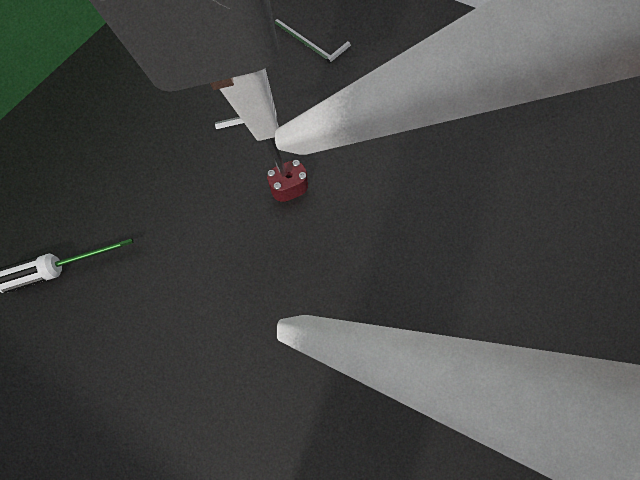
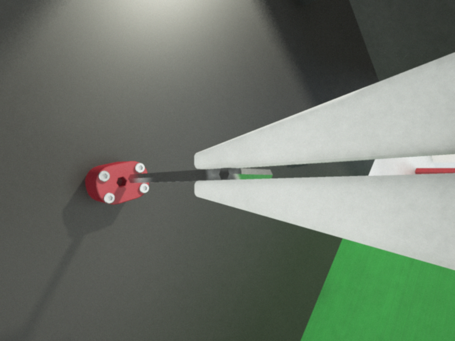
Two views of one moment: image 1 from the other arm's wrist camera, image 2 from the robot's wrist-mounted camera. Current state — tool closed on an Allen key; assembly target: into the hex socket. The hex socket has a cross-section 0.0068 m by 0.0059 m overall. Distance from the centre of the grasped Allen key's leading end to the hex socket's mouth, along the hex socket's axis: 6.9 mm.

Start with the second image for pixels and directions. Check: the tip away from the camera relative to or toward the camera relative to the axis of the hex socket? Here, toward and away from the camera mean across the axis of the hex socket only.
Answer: Away

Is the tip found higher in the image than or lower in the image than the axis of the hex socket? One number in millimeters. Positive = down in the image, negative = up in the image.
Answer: -2.7

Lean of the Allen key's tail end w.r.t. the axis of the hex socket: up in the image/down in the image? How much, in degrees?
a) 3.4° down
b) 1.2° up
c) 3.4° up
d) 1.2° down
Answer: c

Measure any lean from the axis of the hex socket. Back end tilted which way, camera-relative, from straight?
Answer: Away from the camera.

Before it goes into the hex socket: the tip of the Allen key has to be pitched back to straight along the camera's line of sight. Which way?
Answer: Away from the lens
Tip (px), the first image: (284, 173)
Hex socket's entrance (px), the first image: (288, 174)
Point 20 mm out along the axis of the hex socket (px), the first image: (286, 162)
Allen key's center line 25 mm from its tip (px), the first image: (278, 159)
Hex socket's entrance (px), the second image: (121, 182)
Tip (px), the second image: (132, 178)
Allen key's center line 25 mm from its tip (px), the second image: (154, 177)
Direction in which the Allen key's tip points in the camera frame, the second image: [-0.73, 0.04, 0.68]
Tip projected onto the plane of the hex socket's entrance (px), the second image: (127, 178)
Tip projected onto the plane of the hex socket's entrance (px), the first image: (284, 177)
